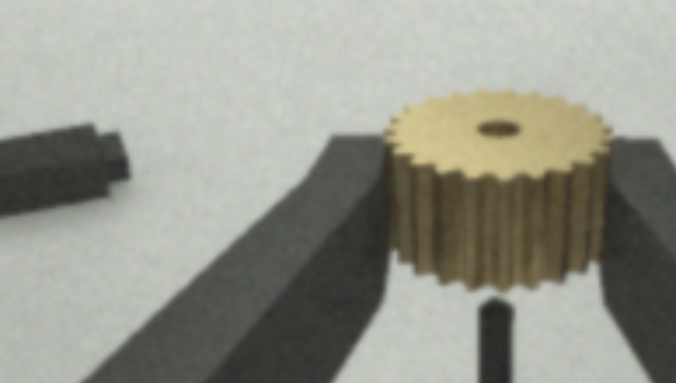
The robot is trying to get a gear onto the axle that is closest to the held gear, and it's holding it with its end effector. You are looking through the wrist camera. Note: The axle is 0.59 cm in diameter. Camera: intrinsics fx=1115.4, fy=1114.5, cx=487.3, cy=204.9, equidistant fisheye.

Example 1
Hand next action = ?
It's lined up and straight, so slide it straight on.
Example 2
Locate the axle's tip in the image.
[496, 302]
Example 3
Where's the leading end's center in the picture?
[497, 236]
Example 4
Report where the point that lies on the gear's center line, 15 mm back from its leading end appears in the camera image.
[498, 144]
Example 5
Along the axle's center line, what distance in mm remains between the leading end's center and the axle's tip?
11.5 mm
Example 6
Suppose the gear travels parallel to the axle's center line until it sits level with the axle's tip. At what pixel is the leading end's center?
[496, 301]
